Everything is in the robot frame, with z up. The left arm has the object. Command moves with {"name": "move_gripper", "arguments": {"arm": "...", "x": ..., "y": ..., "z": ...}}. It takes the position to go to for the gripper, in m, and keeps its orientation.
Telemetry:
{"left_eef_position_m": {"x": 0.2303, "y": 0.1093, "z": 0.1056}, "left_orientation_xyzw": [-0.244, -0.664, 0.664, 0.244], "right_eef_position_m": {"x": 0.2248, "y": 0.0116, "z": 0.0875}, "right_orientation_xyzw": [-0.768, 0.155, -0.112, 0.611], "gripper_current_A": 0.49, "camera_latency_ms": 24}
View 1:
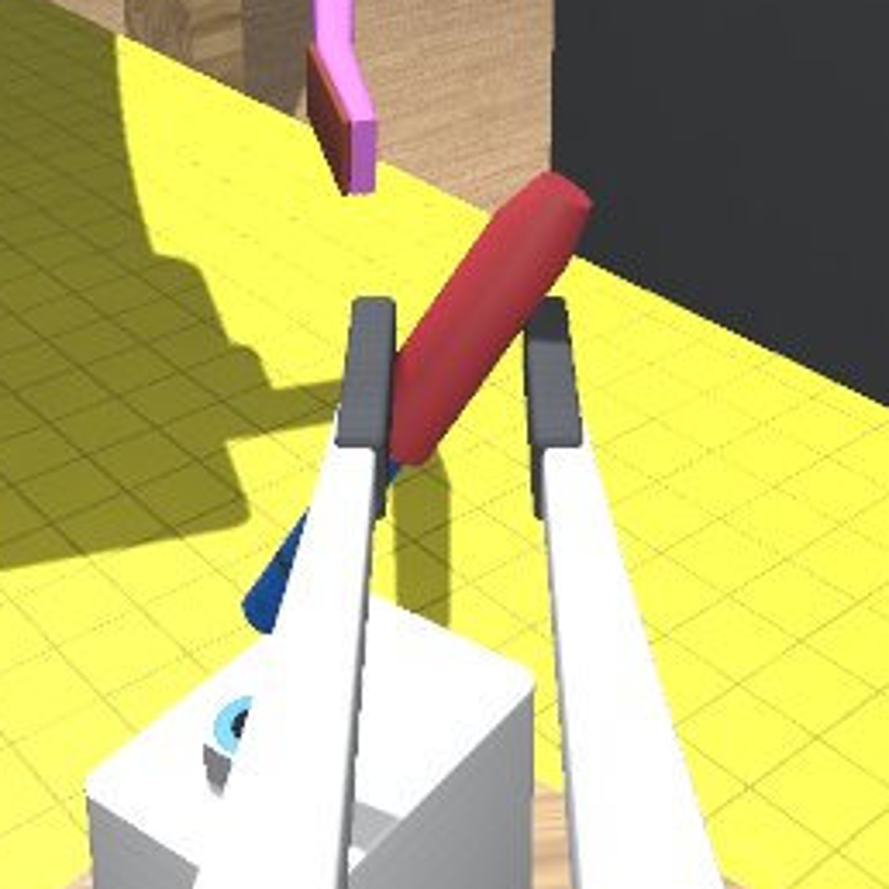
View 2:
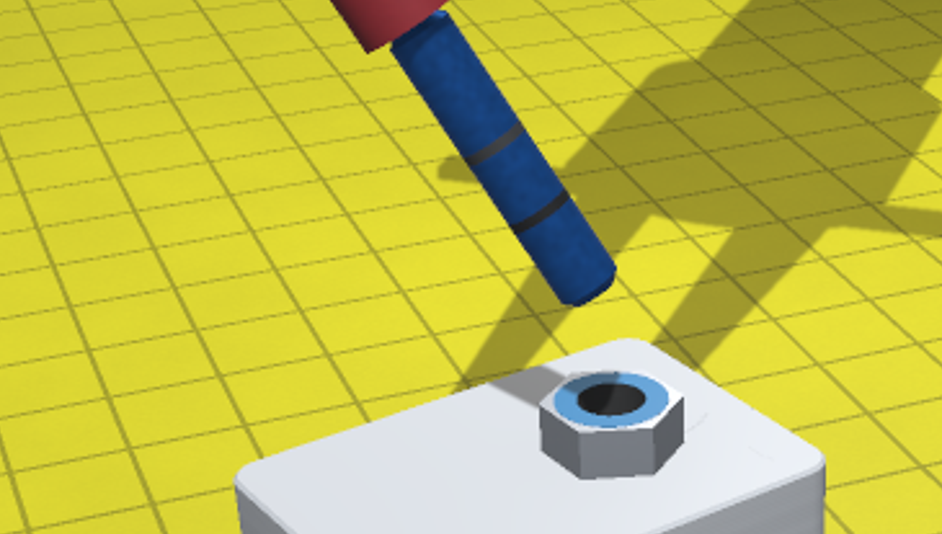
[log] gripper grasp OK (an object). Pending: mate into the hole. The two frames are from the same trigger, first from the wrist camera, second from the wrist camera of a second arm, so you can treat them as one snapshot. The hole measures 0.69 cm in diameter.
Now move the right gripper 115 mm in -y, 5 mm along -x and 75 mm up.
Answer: {"name": "move_gripper", "arguments": {"arm": "right", "x": 0.2198, "y": -0.1034, "z": 0.1625}}
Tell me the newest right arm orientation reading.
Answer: [-0.768, 0.155, -0.112, 0.611]
